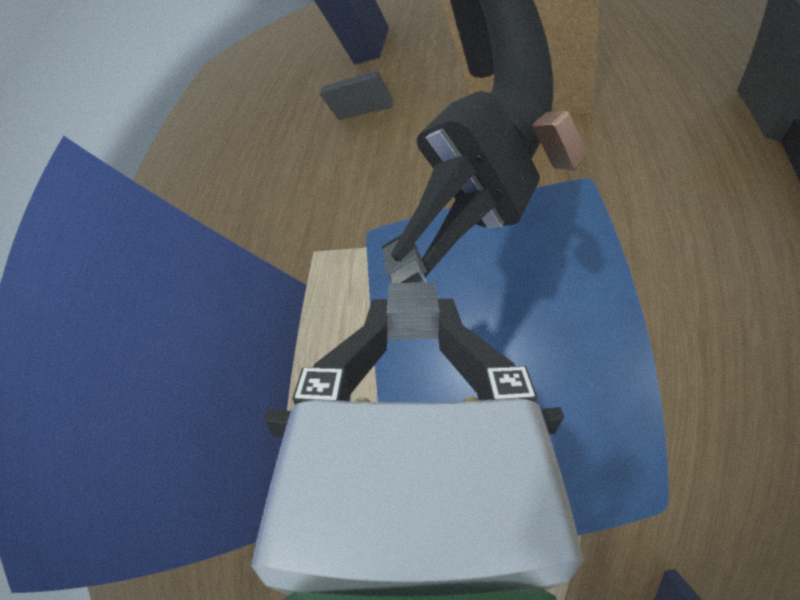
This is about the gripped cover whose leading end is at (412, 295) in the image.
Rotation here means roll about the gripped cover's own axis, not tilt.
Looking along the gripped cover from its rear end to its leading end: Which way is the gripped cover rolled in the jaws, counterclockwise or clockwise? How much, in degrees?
0°

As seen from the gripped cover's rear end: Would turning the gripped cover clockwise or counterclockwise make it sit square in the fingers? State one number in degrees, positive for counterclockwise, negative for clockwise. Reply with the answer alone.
0
